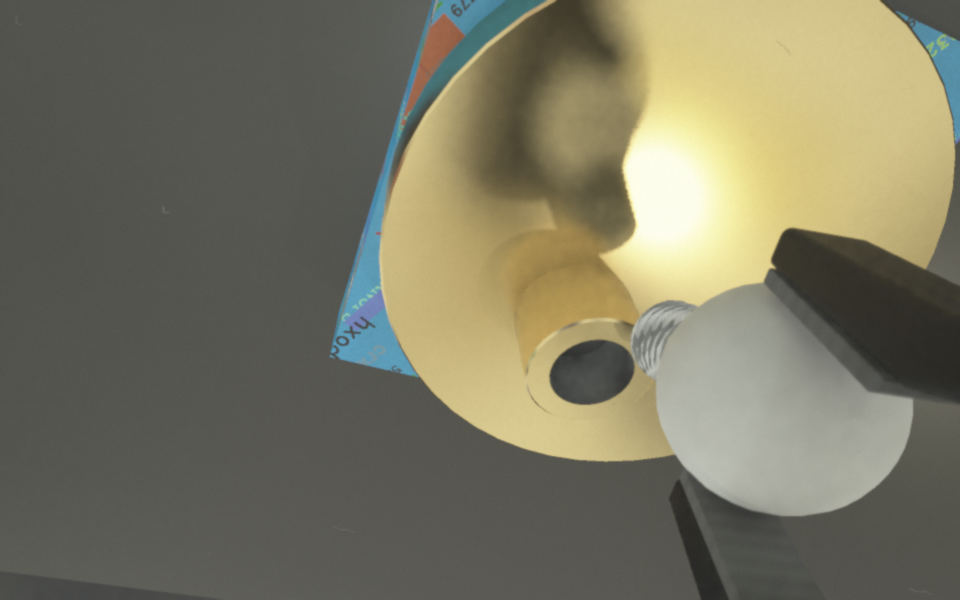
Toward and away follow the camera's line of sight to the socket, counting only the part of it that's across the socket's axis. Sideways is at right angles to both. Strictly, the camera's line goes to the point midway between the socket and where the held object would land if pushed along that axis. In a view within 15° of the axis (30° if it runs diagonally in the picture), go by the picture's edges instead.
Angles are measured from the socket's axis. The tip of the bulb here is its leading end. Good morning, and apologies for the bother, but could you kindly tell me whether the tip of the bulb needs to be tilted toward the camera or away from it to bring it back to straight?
Toward
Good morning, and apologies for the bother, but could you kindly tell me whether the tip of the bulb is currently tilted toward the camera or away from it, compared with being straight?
Away
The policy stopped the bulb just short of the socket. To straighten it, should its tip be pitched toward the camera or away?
Its tip should be pitched toward the camera.
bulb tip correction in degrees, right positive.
13
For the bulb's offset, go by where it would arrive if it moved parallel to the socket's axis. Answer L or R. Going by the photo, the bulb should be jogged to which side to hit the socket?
L
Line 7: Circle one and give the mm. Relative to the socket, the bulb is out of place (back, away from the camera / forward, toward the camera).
Forward, toward the camera, 4 mm
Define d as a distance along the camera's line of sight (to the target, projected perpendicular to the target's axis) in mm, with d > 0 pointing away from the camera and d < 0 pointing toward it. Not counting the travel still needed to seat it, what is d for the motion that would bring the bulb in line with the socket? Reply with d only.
4
